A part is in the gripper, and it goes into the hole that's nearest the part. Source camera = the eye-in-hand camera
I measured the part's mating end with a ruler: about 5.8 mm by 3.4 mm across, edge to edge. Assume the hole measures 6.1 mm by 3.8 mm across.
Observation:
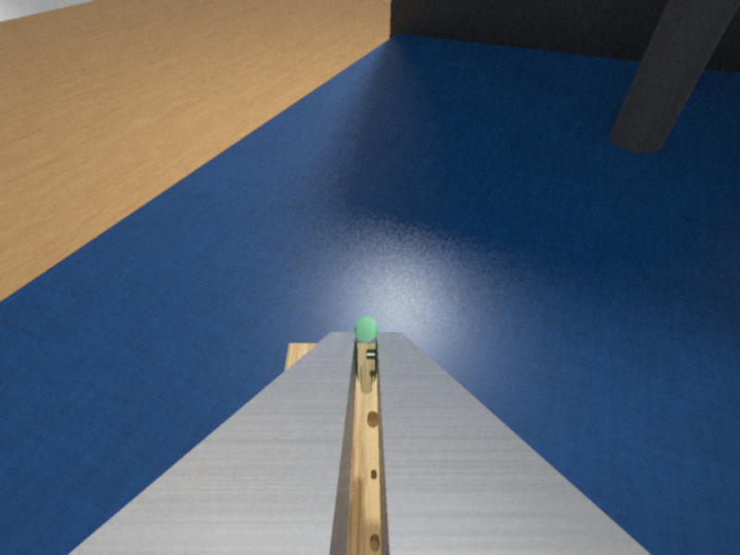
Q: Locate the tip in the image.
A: [366, 386]
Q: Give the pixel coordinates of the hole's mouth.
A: [372, 419]
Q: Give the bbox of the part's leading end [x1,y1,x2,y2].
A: [360, 377, 372, 394]
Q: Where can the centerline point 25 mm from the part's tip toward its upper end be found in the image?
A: [366, 335]
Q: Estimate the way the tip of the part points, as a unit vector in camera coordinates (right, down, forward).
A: [0.00, 0.72, 0.69]
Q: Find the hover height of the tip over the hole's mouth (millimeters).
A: 21.4 mm
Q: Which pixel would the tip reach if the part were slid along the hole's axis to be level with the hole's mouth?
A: [366, 419]
